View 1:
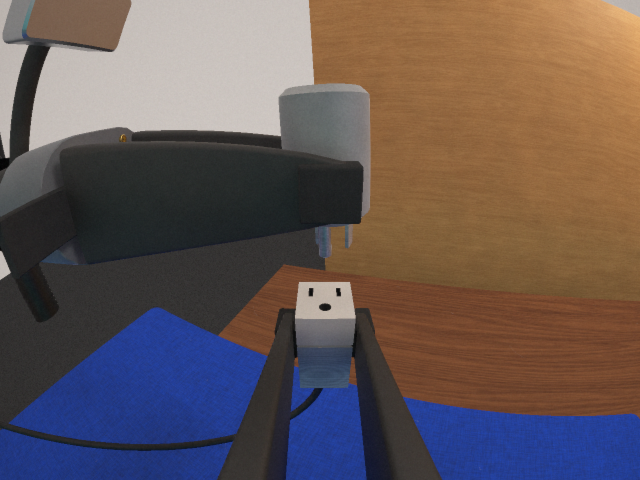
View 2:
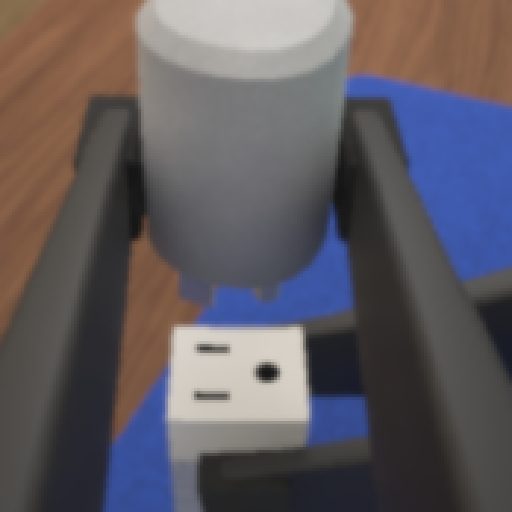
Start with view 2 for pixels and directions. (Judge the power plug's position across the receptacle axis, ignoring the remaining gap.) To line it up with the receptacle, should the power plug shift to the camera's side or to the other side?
the camera's side
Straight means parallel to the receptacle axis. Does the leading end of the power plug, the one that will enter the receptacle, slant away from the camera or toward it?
away
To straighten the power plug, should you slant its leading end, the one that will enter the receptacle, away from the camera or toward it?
toward
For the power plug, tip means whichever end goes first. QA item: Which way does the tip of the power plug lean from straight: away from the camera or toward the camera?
The tip leans 3° away from the camera.
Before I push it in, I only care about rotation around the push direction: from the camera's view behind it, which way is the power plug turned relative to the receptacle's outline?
Clockwise
